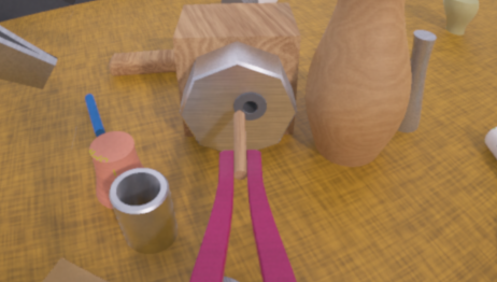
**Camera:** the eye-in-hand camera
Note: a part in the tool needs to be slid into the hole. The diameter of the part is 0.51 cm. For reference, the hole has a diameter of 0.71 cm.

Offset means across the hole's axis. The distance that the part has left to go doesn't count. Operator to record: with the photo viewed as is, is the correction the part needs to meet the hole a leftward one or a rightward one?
Rightward
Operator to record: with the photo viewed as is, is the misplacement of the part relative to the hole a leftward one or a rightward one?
Leftward
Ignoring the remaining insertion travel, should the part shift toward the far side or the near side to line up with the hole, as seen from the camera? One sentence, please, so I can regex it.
It should shift toward the far side.
